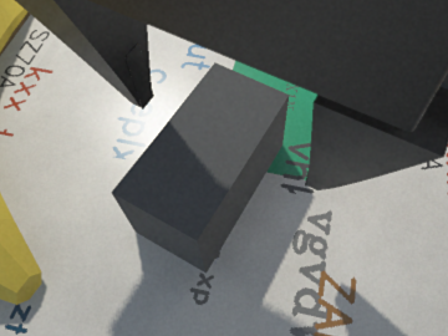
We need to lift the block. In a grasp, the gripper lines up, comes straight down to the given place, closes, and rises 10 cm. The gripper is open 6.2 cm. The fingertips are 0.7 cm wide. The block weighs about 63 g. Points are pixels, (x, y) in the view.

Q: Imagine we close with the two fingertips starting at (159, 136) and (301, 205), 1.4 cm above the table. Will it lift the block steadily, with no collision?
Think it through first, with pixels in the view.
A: Way in: clear.
The fingers overlap it by 2.2 cm from their tips.
Width at the pads: 3.2 cm
Once gripped, the pads press on it head-on.
Weight: about 63 g
Center of mass: (210, 164), 0.3 cm horizontally from the middle of where it's gripped
The pads can hold that.
Answer: Yes
